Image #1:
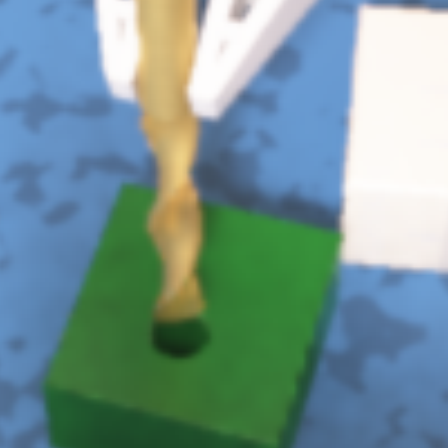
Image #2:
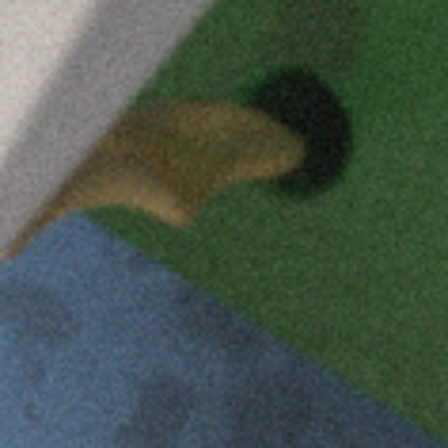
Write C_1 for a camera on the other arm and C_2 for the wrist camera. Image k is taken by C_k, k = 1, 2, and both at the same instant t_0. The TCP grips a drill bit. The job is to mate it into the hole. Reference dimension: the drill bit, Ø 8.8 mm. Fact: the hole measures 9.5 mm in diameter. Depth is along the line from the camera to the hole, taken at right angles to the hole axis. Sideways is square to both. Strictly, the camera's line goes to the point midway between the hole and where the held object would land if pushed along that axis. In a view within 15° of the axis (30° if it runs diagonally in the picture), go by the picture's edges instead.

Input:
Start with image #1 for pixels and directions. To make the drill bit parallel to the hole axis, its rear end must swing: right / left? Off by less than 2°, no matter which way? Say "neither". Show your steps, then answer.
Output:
Leading end at [178, 310]
50 mm back along its center line: [168, 86]
If it were straight, that would be at [176, 122]
The difference has a component of 7.7 px left
At about 6.83 px/mm, that's 7.7 / 6.83 = 1.1 mm
Its rear end leans asin(1.1 / 50) = 1° that way, so its leading end points right
Answer: neither
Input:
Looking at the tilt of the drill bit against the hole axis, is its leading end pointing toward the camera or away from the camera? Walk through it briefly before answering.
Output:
If it were straight, the drill bit would be seen about 33° from end-on
It's seen about 42° from end-on
Its rear end leans 42 - 33 = 9° away from the camera, so its leading end points toward the camera
Answer: toward
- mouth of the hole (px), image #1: [179, 332]
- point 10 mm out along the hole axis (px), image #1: [178, 299]
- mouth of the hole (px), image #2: [292, 133]
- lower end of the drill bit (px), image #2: [251, 150]
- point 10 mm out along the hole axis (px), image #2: [231, 161]
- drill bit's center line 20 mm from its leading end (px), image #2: [114, 171]
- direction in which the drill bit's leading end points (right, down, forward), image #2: [0.58, -0.11, 0.81]
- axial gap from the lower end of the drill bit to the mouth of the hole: 6.5 mm
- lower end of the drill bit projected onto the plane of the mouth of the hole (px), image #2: [290, 132]
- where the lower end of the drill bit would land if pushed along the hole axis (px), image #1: [178, 332]
